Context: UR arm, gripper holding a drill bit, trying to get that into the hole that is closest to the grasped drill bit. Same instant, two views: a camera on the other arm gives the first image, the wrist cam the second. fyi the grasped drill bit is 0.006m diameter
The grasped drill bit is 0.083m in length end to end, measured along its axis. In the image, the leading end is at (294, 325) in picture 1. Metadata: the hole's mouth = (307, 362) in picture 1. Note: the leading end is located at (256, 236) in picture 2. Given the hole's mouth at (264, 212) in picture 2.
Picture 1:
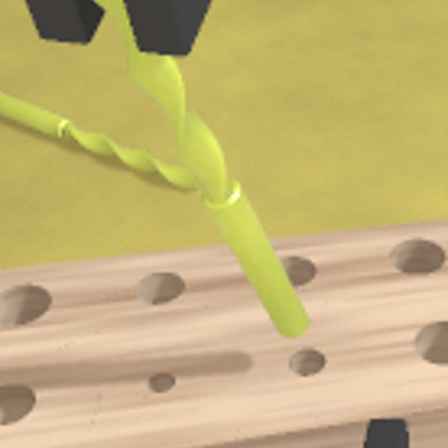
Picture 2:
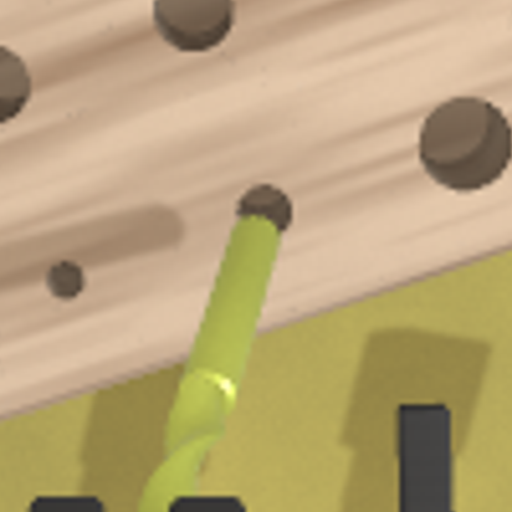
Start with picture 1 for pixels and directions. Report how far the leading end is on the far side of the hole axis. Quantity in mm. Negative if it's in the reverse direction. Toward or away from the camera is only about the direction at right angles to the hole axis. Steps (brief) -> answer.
Picture 1: leading end at (294, 325), hole at (307, 362)
Picture 2: leading end at (256, 236), hole at (264, 212)
Let g be the gap along the axis, d the offset away from picture 1's camera, and s the offset to the right in picture 1
s ≈ -1.5 mm
In picture 1 it looks 6.8 mm out along the axis: 0.7 g + 0.72 d = 6.8
In picture 2 it looks 2.6 mm out along the axis: 0.21 g - 0.97 d - 0.15 s = 2.6
Solving: g = 10.0 mm, d = -0.3 mm
Final answer: -0.3
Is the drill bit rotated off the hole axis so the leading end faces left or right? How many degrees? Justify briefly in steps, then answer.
Leading end at (294, 325)
50 mm back along its center line: (186, 128)
If it were straight, that would be at (264, 76)
The difference has a component of 82.3 px left
At about 7.32 px/mm, that's 82.3 / 7.32 = 11.2 mm
Its back end leans asin(11.2 / 50) = 13° that way, so its leading end points right
Final answer: right, 13°
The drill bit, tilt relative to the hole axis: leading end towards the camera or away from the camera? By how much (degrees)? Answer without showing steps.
away, 11°
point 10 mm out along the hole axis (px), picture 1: (302, 323)
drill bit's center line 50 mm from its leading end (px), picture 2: (183, 469)
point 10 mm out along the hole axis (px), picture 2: (267, 230)
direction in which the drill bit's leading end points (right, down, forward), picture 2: [0.21, -0.48, 0.85]
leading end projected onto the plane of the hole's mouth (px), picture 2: (253, 218)
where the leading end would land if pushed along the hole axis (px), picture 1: (299, 364)
